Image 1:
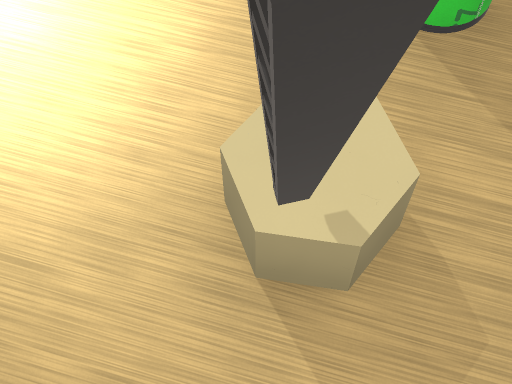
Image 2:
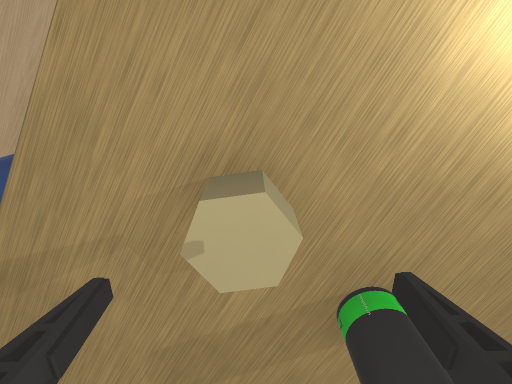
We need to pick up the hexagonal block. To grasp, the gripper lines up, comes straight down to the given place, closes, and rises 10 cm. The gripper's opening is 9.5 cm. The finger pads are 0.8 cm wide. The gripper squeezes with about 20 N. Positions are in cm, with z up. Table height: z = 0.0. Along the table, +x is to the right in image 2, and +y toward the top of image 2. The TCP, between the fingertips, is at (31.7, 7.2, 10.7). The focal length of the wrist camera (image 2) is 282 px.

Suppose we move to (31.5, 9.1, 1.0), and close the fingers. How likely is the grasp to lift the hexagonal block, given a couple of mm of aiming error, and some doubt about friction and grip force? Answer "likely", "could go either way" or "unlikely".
unlikely

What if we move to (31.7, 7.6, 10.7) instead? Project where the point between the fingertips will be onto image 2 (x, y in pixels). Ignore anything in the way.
(253, 273)

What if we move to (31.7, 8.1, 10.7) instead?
(253, 261)

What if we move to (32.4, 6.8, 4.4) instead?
(265, 215)
